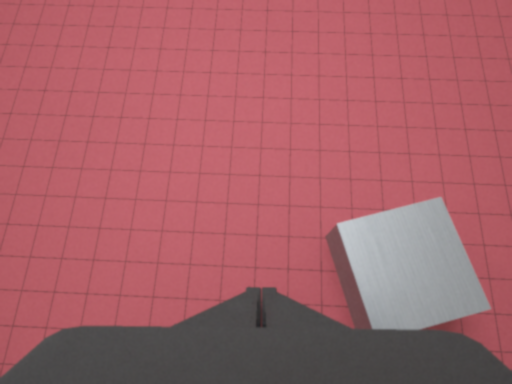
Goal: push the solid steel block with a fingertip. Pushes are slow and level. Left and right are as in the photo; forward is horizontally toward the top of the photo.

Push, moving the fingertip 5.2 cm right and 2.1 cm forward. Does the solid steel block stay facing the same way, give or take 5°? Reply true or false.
false
